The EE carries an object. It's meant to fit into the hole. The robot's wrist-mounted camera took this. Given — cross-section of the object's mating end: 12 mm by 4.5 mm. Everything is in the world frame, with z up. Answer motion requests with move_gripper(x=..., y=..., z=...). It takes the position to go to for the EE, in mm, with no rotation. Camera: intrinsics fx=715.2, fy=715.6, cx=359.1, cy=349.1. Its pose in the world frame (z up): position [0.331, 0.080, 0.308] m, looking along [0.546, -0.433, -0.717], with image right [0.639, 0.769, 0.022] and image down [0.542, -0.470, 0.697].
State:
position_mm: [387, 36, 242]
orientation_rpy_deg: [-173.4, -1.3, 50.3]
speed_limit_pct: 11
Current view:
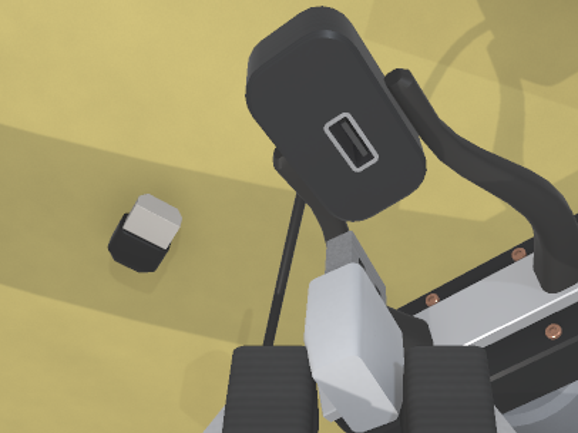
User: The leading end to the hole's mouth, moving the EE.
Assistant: move_gripper(x=396, y=29, z=182)
